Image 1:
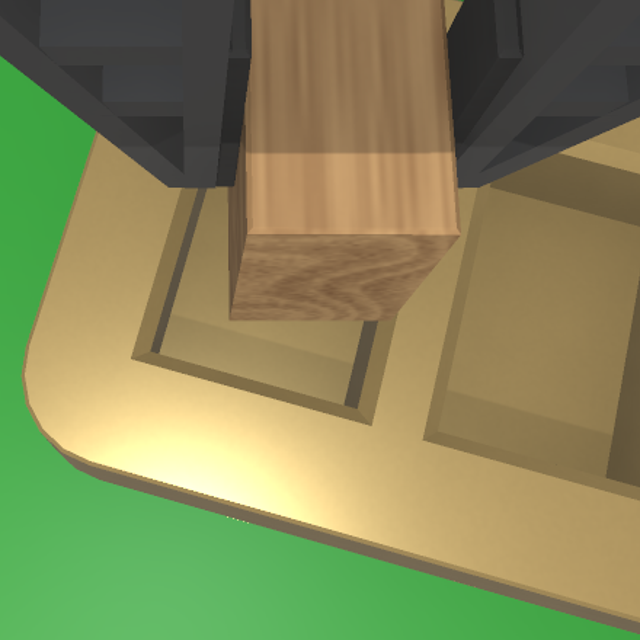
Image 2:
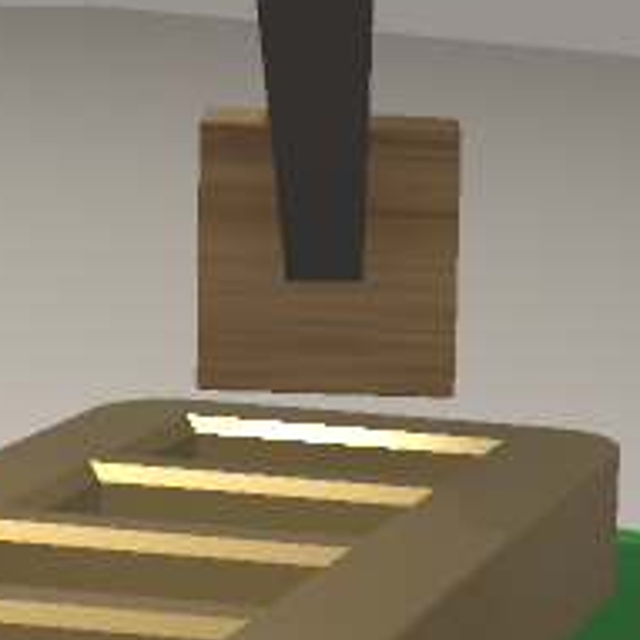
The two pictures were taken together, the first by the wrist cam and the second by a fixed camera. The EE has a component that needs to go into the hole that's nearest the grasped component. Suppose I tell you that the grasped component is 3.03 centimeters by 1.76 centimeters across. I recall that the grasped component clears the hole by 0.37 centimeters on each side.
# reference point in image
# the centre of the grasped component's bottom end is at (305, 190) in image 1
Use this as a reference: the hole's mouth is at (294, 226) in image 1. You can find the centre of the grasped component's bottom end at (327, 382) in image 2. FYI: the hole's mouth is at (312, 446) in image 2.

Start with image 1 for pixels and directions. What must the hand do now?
Roll the component 16 degrees clockwise, as seen from its upper end. Then slide it straight in.
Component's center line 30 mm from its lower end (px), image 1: (343, 75)
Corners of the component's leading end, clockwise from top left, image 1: (230, 70), (373, 71), (385, 317), (233, 317)
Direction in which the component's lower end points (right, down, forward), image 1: [-0.01, 0.29, 0.96]
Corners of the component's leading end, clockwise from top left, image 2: (207, 367), (447, 375), (450, 398), (200, 390)
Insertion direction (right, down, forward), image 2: [-0.06, 0.97, 0.22]
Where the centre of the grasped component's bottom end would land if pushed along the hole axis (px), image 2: (326, 447)
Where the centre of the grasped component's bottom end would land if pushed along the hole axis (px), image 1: (297, 212)
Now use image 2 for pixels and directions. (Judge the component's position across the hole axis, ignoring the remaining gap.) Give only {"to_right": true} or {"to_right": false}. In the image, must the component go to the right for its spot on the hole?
{"to_right": false}
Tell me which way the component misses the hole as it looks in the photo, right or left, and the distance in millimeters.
Right, 1.7 millimeters
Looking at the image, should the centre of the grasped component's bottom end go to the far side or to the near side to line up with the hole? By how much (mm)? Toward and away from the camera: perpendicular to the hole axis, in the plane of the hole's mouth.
Far side, 0.5 mm
